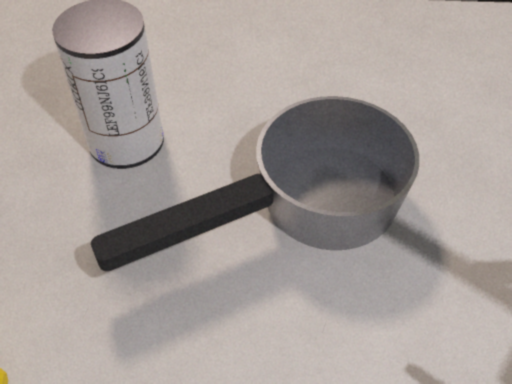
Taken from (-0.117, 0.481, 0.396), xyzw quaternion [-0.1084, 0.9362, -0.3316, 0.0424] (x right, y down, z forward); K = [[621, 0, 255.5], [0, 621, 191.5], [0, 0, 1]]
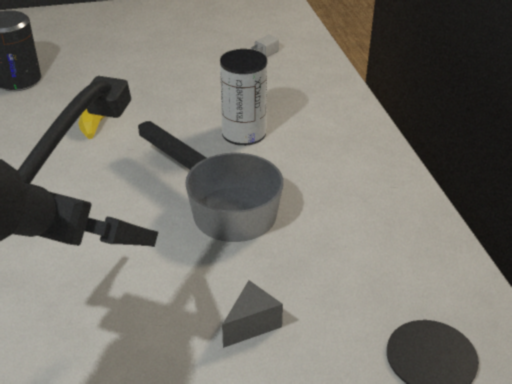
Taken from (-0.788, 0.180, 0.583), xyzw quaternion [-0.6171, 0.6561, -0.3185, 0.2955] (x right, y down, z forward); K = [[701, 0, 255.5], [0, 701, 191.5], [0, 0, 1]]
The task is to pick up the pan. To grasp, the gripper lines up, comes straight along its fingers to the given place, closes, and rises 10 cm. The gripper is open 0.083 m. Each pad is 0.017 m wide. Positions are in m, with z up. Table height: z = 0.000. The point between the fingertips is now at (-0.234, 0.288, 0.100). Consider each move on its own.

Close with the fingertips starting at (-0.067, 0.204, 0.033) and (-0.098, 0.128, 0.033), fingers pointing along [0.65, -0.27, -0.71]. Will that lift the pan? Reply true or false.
false

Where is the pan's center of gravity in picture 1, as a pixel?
(322, 183)

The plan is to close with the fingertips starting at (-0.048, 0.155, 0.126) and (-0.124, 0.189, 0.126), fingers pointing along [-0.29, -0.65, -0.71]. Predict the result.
The fingers miss it, and close on air.
